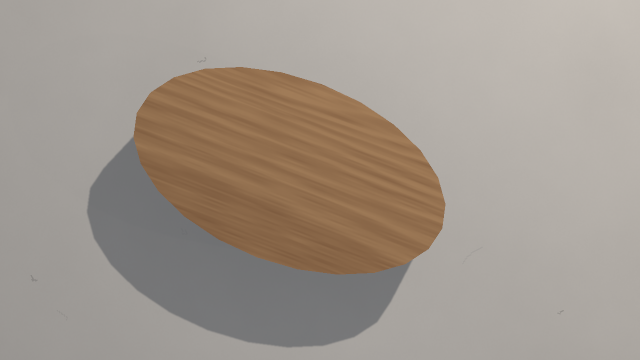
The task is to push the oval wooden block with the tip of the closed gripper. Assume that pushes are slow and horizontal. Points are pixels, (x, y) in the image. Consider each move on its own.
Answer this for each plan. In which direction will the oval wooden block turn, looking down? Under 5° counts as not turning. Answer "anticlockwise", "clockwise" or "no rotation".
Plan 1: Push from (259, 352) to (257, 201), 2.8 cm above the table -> clockwise
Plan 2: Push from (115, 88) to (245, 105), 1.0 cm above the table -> clockwise
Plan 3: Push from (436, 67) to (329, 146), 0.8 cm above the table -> no rotation
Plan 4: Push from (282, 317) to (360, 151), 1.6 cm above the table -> anticlockwise
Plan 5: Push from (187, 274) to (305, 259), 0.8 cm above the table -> anticlockwise
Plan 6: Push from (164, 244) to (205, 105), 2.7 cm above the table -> clockwise
